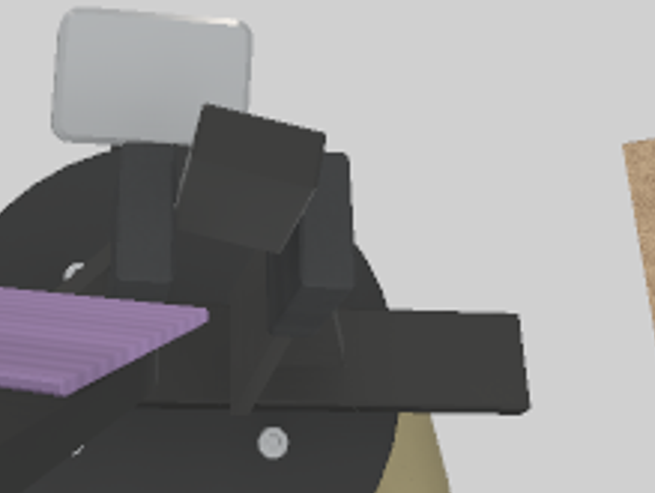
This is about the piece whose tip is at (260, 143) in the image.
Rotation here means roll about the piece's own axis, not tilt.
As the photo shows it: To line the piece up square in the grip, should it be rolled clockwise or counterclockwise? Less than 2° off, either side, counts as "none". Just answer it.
counterclockwise
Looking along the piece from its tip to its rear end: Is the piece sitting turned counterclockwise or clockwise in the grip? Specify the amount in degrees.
12.1° clockwise
